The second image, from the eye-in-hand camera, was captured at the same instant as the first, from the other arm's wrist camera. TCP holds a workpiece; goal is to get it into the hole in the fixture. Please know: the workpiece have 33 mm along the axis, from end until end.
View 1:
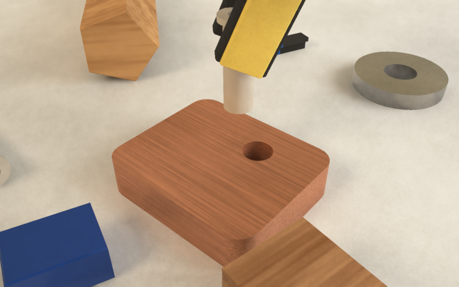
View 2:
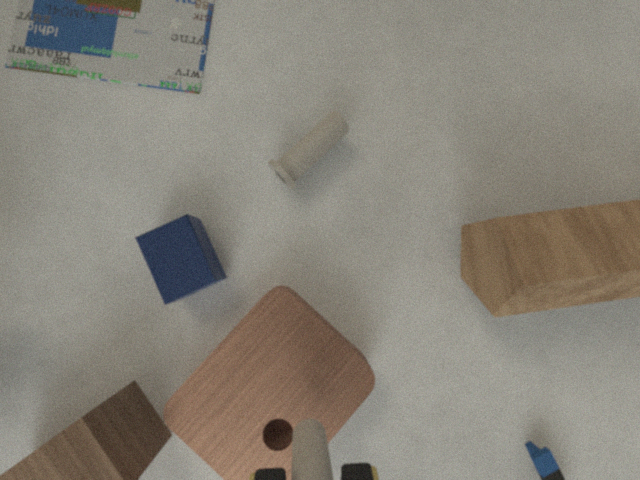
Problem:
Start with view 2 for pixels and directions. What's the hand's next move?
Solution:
Swing the workpiece's rear end 2.2° left, pivoting on its tip. Move the workpiece 10 mm left and 7 mm to the far side. Then guide it straight in.
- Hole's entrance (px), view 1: (257,150)
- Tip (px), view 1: (238,106)
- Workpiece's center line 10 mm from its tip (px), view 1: (238,81)
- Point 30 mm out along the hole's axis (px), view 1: (261,75)
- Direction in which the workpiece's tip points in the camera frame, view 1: [0.00, 0.82, 0.58]
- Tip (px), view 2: (309,435)
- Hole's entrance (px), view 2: (278,434)
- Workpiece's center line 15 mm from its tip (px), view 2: (311,472)
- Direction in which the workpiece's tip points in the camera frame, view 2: [-0.08, 0.07, 0.99]
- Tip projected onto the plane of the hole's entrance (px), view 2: (309,415)
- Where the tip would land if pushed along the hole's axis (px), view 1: (237,132)
